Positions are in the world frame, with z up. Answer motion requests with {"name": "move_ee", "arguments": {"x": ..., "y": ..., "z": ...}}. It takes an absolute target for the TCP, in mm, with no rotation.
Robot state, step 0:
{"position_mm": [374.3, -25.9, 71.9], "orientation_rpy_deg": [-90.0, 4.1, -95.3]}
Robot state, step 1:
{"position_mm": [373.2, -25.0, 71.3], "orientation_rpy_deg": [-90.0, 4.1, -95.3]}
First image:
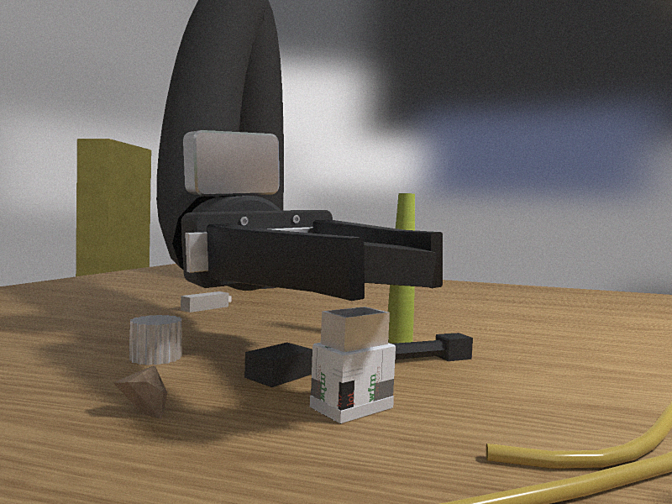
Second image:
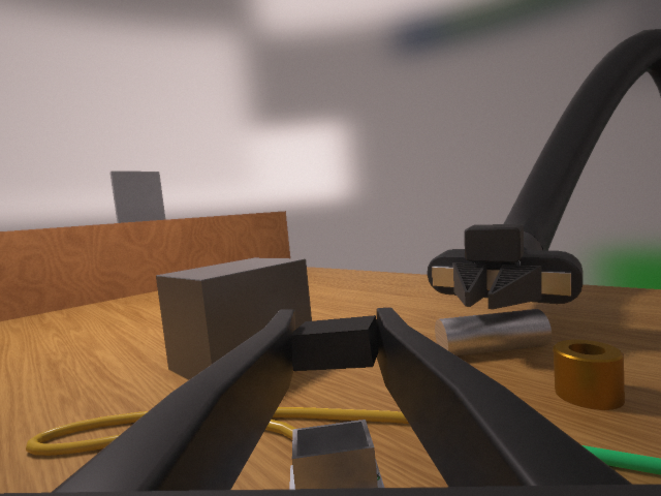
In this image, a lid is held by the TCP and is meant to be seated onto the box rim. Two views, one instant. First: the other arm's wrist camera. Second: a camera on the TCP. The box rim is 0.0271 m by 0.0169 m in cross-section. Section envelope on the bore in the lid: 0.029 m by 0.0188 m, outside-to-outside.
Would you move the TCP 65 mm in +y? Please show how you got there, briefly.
Now at [373.2, -25.0, 71.3]
Move by [0.0, 65.0, 0.0]
x: 373.2 + 0.0 = 373.2
y: -25.0 + 65.0 = 40.0
z: 71.3 + 0.0 = 71.3
Answer: {"name": "move_ee", "arguments": {"x": 373.2, "y": 40.0, "z": 71.3}}
